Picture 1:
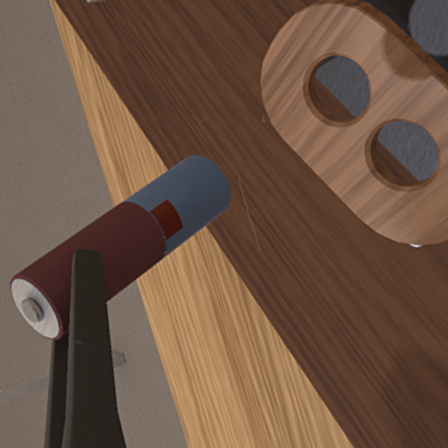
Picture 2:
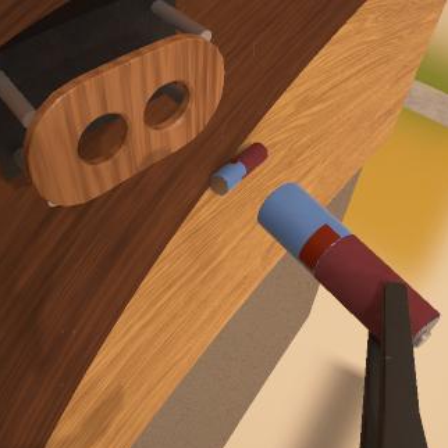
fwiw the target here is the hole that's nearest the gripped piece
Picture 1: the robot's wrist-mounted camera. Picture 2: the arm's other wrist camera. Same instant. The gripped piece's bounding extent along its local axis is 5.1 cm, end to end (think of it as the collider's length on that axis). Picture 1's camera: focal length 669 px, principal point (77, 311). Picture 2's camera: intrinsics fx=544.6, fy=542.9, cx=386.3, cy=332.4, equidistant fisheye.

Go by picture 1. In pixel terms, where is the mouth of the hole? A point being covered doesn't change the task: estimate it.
(336, 91)

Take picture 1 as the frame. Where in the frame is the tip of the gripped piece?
(204, 185)

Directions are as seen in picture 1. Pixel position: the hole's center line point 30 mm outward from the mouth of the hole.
(262, 138)

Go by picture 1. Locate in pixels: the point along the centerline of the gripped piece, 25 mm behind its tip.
(126, 241)

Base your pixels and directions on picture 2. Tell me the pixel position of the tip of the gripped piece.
(278, 203)

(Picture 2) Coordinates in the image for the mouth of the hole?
(168, 107)

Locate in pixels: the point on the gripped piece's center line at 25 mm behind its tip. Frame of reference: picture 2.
(345, 266)

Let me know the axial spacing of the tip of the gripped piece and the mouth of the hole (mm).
51.3

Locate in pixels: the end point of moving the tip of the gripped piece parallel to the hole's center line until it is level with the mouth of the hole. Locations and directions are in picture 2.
(164, 107)

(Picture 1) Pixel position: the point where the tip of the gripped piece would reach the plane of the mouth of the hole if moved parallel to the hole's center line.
(338, 97)

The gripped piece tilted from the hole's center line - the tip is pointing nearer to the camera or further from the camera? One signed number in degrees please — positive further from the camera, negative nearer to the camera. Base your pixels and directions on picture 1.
1
